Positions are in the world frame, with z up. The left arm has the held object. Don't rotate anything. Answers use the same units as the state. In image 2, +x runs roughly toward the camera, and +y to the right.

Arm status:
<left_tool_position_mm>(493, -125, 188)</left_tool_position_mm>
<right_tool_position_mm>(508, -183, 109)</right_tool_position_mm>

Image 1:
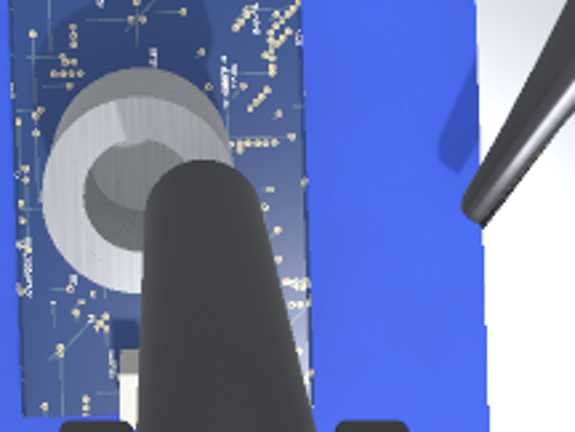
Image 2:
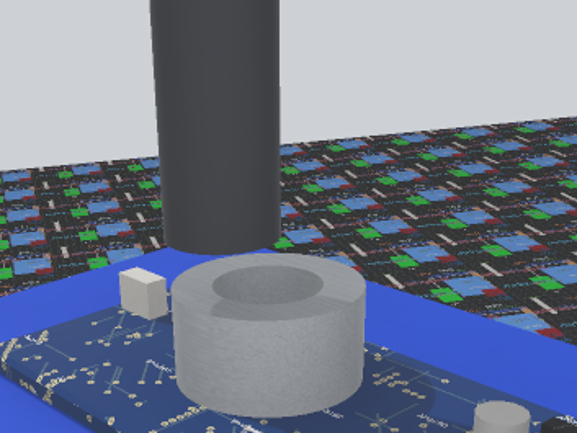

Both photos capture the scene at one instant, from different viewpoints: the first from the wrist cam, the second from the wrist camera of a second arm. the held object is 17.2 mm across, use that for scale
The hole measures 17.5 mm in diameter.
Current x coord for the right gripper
508 mm
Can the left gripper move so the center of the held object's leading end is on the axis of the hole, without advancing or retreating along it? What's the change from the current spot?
(-6, 7, 0)
